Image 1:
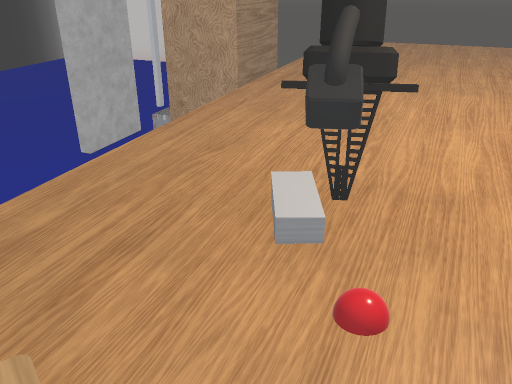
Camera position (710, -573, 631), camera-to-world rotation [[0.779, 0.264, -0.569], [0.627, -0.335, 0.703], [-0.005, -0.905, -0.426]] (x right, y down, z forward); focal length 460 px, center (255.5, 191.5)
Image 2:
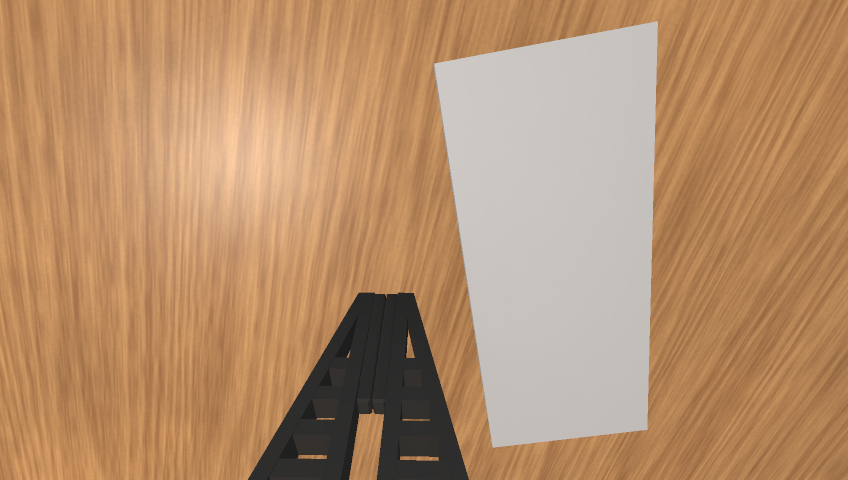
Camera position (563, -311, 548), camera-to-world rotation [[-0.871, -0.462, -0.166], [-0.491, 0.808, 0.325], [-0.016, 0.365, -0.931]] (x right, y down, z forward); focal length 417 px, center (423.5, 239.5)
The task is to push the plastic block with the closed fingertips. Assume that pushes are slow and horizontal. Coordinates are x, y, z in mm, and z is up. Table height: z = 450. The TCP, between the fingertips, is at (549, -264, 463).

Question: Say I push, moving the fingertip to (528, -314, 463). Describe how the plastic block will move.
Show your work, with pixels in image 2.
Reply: The push goes from (386, 299) to (589, 154).
In image 2, it goes mostly right.
The center of mass is at (544, 255).
The push's line passes above the center of mass.
Pushing right, above the center of mass, turns it clockwise.
Answer: It slides, and turns clockwise by about 35° (seen from above).
